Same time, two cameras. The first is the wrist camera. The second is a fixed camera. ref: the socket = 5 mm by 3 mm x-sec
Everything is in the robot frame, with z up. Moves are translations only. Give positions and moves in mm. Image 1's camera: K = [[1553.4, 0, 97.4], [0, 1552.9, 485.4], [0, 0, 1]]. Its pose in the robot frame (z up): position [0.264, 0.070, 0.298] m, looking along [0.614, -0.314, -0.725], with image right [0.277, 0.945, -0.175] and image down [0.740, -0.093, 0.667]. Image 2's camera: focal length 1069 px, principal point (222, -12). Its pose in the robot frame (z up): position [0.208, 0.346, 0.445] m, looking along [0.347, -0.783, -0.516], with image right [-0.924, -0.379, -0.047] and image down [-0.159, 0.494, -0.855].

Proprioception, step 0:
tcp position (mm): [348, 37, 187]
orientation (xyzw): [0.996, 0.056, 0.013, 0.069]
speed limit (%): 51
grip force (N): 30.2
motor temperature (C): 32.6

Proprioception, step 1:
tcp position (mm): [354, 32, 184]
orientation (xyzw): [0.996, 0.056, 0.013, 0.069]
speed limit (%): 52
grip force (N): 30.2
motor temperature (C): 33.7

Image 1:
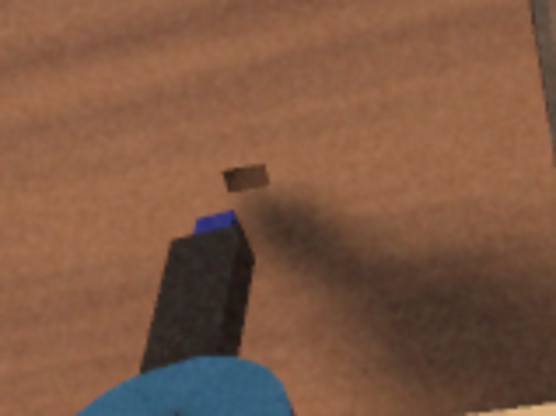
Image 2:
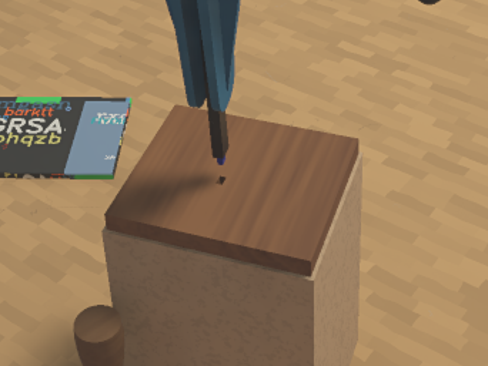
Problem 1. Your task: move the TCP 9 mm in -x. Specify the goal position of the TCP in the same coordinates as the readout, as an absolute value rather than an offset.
[345, 32, 184]
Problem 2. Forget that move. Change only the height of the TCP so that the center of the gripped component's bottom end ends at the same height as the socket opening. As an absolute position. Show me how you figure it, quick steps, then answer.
Now at [354, 32, 184]
Move by [0, 0, -8]
x: 354 + 0 = 354
y: 32 + 0 = 32
z: 184 - 8 = 176
Answer: [354, 32, 176]
